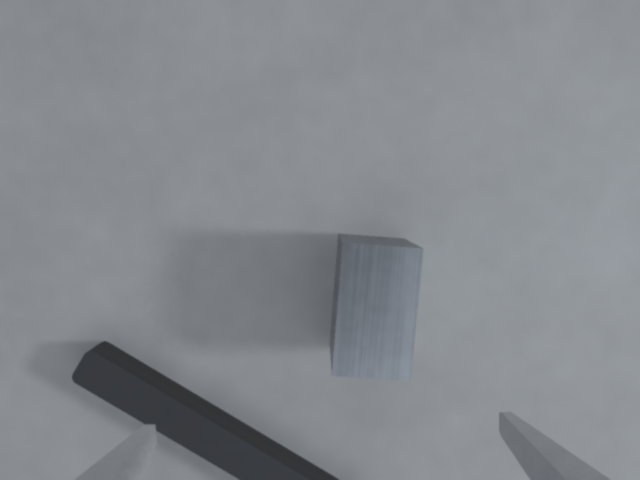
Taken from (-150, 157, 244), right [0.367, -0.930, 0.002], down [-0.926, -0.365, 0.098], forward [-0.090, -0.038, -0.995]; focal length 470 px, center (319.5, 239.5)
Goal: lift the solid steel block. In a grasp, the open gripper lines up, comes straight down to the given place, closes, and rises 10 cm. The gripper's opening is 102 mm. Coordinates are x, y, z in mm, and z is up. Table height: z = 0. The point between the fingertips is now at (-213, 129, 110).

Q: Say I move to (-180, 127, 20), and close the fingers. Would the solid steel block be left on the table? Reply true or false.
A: false

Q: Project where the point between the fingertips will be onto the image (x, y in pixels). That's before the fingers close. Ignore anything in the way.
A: (353, 275)

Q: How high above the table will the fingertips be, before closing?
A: 20 mm
